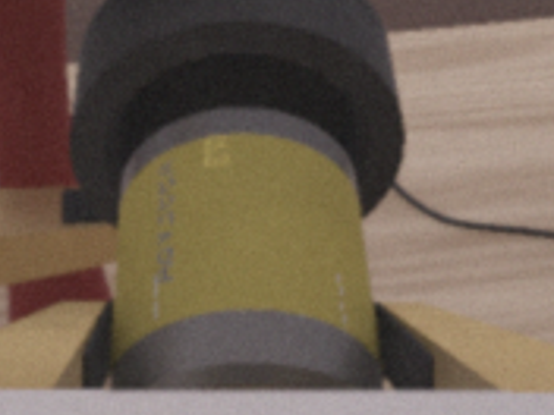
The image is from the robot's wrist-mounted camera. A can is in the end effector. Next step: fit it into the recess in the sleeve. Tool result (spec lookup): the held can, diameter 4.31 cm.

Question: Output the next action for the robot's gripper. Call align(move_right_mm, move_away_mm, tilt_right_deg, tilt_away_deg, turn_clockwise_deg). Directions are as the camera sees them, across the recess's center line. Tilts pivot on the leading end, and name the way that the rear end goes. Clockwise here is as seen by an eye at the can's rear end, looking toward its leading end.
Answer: align(0.0, 0.0, 0, 0, 0)
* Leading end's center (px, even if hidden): [237, 188]
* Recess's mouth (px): [236, 155]
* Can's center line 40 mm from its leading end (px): [244, 366]
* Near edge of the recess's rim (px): [232, 60]
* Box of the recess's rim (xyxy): [114, 60, 359, 236]
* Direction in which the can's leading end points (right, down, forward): [0.01, -0.74, 0.68]
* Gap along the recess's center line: 8.6 mm
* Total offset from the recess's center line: 0.0 mm
